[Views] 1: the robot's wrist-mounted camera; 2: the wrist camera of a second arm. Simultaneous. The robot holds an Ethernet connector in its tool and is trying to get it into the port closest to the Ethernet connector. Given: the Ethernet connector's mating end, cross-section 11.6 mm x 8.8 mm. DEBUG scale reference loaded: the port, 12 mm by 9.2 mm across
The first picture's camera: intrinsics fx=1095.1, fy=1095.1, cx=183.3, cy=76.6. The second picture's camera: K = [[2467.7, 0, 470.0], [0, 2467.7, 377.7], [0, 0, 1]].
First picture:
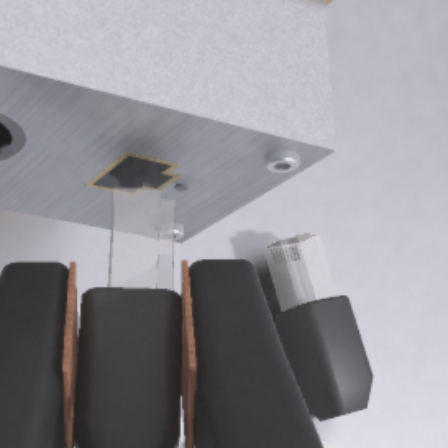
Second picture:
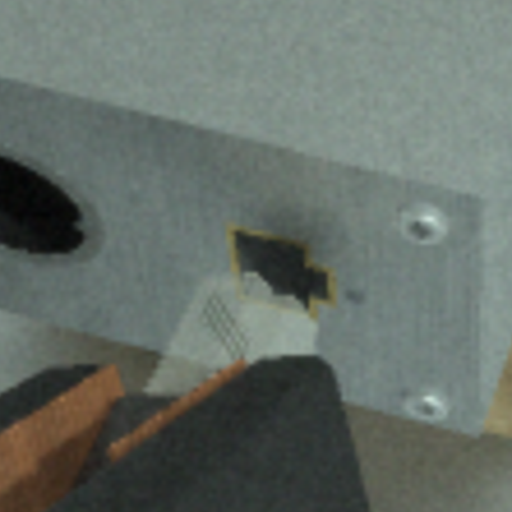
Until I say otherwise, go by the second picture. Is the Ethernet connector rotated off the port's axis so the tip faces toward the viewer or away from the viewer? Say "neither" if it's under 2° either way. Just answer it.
neither
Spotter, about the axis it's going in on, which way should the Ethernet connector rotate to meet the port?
Clockwise
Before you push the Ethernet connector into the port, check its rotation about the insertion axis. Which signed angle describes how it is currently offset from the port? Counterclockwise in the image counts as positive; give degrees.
+27.7°
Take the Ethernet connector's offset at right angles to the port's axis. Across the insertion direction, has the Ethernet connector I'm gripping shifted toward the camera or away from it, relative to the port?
It has shifted toward the camera.
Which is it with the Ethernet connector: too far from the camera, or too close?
Too close to the camera, 0.7 mm.
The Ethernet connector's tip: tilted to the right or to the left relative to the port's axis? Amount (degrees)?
2.8° right
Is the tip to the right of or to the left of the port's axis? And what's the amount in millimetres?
0.4 mm right
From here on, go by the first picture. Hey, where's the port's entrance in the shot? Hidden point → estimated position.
(131, 174)
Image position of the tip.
(136, 204)
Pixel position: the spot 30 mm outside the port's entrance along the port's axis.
(127, 381)
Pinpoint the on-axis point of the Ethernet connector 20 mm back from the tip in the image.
(130, 340)
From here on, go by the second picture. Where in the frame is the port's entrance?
(272, 272)
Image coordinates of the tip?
(261, 310)
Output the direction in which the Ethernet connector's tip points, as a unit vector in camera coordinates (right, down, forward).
[0.33, -0.80, 0.51]
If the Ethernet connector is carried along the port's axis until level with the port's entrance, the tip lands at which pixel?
(278, 270)
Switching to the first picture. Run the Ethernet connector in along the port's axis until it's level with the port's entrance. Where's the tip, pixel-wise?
(136, 174)
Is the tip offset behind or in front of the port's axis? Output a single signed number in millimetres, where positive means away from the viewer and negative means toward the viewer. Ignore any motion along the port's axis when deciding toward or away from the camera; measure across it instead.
-0.2
